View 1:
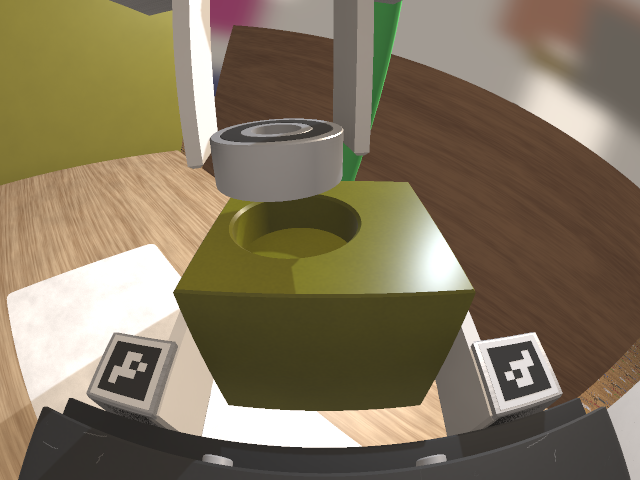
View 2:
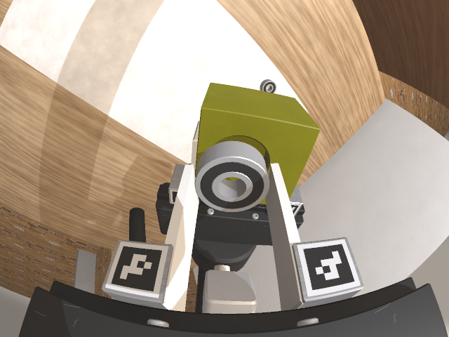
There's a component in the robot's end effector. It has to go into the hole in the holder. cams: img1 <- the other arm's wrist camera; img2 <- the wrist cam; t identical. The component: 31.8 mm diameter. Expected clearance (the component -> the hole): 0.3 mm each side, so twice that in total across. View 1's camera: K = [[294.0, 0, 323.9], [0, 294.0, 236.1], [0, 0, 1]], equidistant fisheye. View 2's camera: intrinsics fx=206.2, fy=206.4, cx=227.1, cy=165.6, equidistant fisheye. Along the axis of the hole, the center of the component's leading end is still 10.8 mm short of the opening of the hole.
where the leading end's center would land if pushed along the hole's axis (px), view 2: (231, 157)
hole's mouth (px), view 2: (237, 164)

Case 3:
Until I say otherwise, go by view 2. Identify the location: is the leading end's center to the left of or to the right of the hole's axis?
left

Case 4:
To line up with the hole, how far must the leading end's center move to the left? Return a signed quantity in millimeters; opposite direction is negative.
-3

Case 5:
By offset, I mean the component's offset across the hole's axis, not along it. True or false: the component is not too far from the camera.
True

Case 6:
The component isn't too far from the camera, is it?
No, it isn't.

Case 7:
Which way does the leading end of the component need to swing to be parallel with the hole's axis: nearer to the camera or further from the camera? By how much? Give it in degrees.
further, 0.1°
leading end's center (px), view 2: (231, 170)
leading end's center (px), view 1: (278, 175)
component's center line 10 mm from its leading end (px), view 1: (276, 136)
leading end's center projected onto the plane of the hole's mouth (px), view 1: (281, 213)
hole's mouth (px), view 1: (294, 219)
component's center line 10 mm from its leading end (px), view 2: (232, 185)
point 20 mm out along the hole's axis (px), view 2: (239, 190)
